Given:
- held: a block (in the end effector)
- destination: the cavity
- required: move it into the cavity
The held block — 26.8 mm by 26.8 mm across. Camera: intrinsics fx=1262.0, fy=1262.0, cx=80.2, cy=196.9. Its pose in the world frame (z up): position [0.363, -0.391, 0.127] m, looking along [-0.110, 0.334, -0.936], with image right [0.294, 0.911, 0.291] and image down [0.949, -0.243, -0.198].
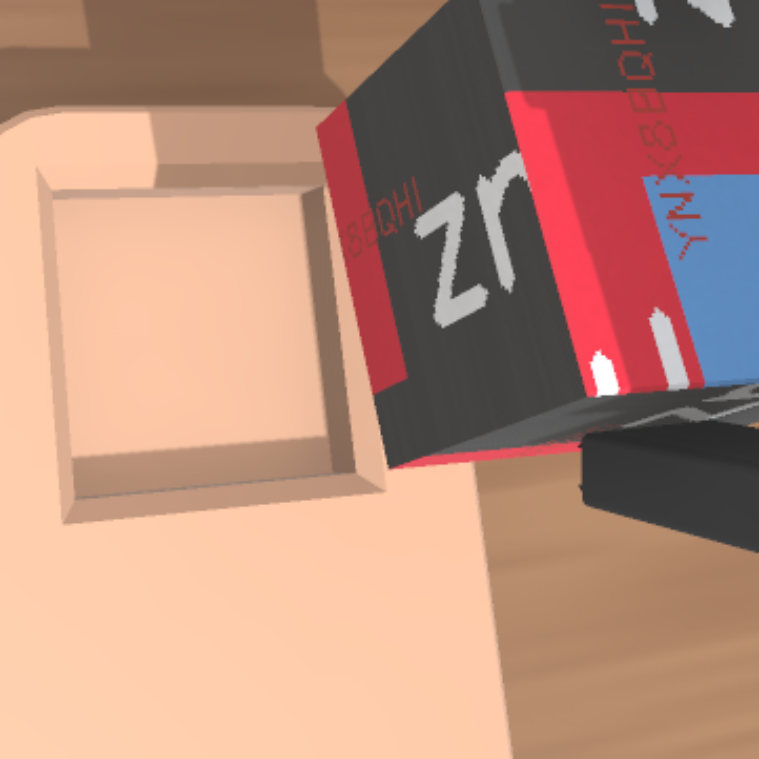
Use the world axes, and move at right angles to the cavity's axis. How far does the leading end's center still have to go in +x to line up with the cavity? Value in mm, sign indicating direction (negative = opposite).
-3
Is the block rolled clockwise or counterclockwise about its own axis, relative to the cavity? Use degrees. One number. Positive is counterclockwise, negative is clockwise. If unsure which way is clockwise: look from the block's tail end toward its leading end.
0
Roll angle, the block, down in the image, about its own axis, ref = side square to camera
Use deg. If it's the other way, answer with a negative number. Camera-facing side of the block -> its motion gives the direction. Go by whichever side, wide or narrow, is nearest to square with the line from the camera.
-21
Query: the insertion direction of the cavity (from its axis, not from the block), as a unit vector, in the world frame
[0.00, 0.00, -1.00]
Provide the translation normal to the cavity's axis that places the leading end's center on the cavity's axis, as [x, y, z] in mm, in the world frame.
[-2.6, -11.6, 0.0]
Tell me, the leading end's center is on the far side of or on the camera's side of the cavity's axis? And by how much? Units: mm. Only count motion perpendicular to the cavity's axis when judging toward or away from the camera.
Far side, 12 mm
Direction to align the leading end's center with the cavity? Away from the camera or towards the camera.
Towards
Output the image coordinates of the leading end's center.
(500, 284)
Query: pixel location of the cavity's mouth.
(214, 331)
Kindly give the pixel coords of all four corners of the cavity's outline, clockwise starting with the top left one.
(57, 185), (332, 180), (366, 473), (81, 500)
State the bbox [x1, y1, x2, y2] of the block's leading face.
[314, 128, 689, 470]
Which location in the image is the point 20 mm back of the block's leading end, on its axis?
(677, 187)
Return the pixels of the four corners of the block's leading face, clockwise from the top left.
(314, 129), (596, 128), (689, 441), (386, 470)
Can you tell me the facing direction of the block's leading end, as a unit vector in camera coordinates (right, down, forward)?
[-0.27, 0.37, 0.89]
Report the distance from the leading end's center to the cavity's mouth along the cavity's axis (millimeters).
30 mm
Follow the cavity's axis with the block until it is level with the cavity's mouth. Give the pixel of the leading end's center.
(323, 323)
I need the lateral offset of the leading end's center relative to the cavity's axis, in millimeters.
12 mm
